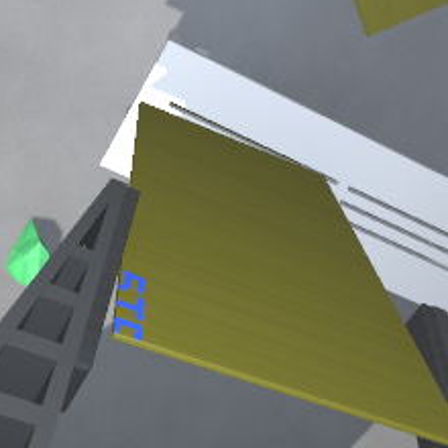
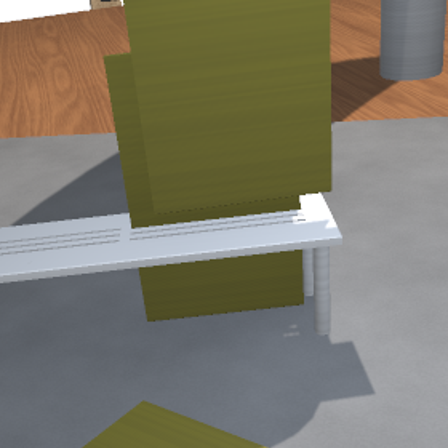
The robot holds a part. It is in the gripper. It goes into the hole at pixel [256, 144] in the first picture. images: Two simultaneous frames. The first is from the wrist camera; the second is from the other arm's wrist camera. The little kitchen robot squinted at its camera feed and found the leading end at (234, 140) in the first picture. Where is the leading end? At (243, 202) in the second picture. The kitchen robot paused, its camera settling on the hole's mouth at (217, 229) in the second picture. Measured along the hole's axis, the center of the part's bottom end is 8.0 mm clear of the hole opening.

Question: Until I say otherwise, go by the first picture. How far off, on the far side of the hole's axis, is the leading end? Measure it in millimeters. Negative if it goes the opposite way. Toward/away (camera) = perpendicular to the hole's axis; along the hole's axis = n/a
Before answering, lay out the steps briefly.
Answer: The first picture: leading end at (234, 140), hole at (256, 144)
The second picture: leading end at (243, 202), hole at (217, 229)
Let g be the gap along the axis, d the offset away from the first picture's camera, and s the offset to the right in the first picture
s ≈ -5.3 mm
In the first picture it looks -3.1 mm out along the axis: 0.41 g + 0.91 d + 0.03 s = -3.1
In the second picture it looks 7.1 mm out along the axis: 0.92 g + 0.26 d - 0.28 s = 7.1
Solving: g = 8.0 mm, d = -6.9 mm
=> -6.9
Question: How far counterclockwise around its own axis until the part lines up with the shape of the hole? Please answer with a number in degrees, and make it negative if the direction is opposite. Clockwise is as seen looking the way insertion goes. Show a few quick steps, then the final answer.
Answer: Across its leading end, its midline runs from (144, 104) to (318, 175)
Matched to the hole, that would run from (147, 99) to (316, 179)
So it's rolled about 3° counterclockwise
=> -3
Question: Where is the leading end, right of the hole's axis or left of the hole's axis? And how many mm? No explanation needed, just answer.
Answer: left, 5.3 mm
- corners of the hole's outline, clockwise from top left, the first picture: (173, 102), (337, 180), (334, 184), (170, 107)
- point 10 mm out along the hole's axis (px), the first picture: (262, 160)
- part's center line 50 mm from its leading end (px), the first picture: (262, 246)
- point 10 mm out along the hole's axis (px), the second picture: (214, 198)
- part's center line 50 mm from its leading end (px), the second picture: (229, 22)
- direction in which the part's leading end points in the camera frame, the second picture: [0.10, 0.83, 0.55]
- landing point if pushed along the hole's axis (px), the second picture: (245, 227)
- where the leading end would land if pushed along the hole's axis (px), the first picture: (231, 129)
